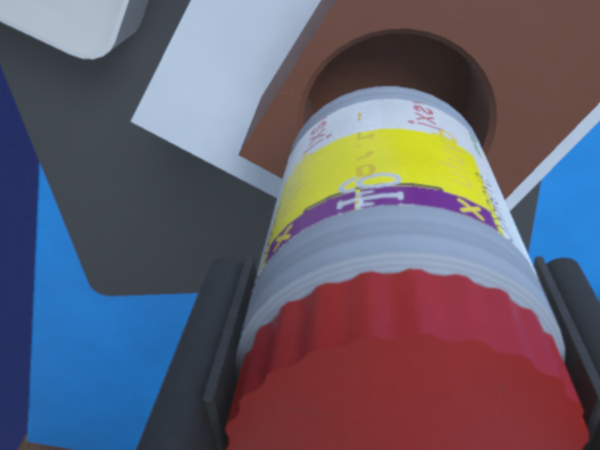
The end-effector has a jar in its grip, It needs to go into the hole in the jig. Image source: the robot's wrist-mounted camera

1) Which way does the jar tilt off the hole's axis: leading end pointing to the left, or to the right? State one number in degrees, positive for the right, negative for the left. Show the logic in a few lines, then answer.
Leading end at (385, 175)
50 mm back along its center line: (393, 299)
If it were straight, that would be at (399, 300)
The difference has a component of 5.8 px to the left
At about 4.86 px/mm, that's 5.8 / 4.86 = 1.2 mm
Its tail end leans asin(1.2 / 50) = 1° that way, so its leading end points to the right
Answer: 1
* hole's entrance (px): (397, 128)
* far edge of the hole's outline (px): (407, 205)
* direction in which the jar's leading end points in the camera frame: [0.00, -0.50, 0.86]
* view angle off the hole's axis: 26 degrees
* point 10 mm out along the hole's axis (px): (399, 141)
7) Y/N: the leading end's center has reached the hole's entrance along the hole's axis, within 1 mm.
no
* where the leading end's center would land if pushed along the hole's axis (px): (379, 129)
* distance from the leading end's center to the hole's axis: 5.9 mm
